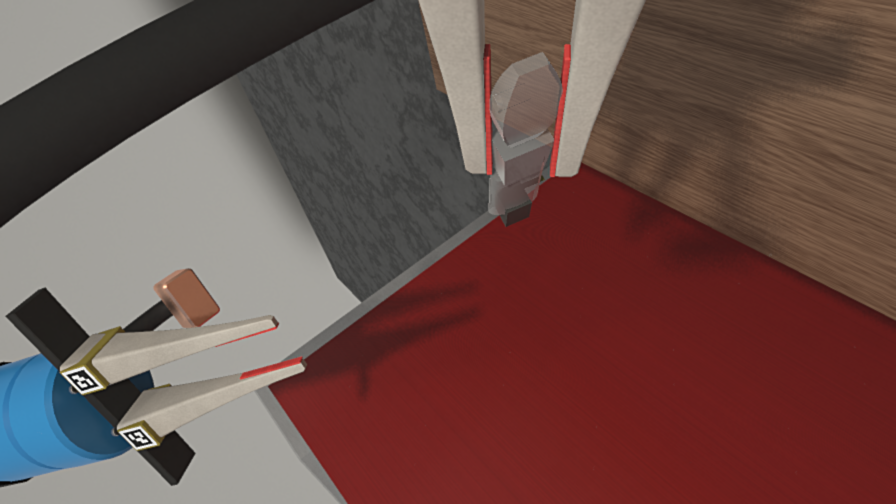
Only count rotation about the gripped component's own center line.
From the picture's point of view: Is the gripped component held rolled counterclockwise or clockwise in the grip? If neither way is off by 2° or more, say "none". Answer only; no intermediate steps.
counterclockwise
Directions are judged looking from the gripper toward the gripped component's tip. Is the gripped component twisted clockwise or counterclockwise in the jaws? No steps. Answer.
counterclockwise
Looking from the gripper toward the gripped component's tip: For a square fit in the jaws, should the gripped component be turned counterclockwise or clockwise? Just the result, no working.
clockwise
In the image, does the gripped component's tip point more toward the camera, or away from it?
away
